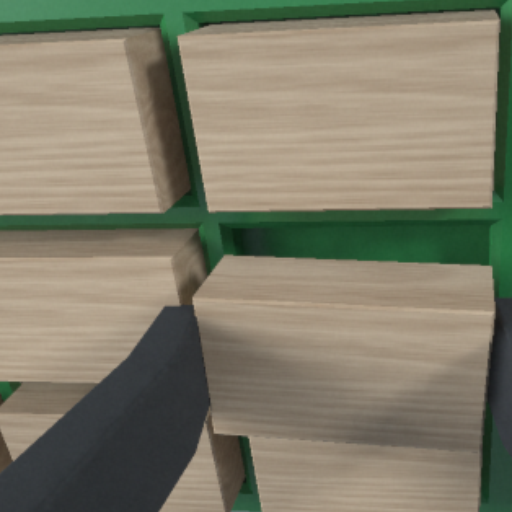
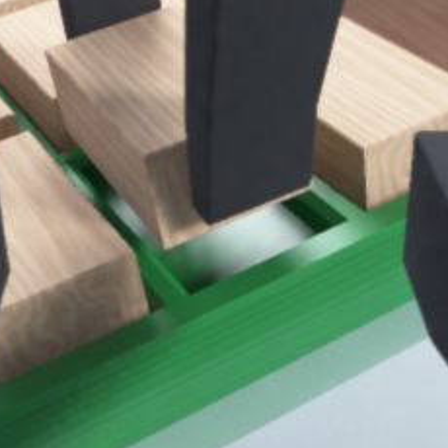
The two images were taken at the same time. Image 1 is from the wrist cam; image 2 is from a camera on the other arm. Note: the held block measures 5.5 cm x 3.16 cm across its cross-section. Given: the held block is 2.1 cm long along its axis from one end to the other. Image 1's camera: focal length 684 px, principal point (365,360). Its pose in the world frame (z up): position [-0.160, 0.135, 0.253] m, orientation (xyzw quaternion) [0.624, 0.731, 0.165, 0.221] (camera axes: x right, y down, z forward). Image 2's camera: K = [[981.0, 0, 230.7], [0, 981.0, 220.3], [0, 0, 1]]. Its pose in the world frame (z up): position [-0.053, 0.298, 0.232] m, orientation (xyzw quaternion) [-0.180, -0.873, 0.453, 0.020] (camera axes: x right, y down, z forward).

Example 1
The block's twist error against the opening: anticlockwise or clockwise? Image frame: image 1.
The twist error is clockwise.
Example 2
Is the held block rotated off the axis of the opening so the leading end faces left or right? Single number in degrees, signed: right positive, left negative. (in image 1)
0
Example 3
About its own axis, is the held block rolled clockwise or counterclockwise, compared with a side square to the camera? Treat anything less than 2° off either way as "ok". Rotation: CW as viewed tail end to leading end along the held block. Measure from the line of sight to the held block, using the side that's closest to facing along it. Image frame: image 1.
Counterclockwise
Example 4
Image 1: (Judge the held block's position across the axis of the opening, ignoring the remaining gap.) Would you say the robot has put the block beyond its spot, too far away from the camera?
Yes
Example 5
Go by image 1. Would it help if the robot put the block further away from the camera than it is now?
No
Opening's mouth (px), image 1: (361,300)
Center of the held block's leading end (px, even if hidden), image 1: (357,327)
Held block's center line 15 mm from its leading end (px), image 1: (346,363)
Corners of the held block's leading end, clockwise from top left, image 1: (227,256), (489,267), (477,393), (243,379)
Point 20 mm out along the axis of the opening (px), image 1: (349,344)
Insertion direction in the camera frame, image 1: [0.12, -0.52, 0.85]
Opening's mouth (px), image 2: (195,188)
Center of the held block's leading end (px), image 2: (180,158)
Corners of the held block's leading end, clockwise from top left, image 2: (69,131), (190,86), (309,189), (166,249)
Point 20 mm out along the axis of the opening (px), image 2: (180,107)
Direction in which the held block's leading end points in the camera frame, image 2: [0.14, 0.80, 0.58]
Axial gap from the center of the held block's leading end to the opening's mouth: 9 mm
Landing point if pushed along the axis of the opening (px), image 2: (186,192)
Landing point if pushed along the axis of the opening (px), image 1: (361,309)
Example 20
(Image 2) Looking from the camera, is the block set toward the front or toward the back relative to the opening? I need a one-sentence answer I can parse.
It is set toward the front.
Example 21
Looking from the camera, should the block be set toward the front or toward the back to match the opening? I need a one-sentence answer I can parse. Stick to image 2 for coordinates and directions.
It should be set toward the back.
